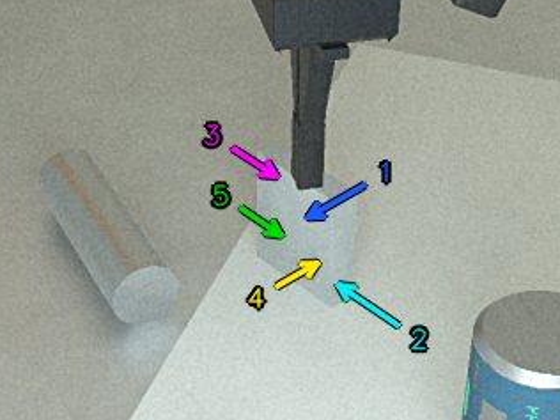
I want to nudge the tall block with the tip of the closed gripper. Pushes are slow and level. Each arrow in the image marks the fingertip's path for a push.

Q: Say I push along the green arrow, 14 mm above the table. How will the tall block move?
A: It slides along with almost no turn.
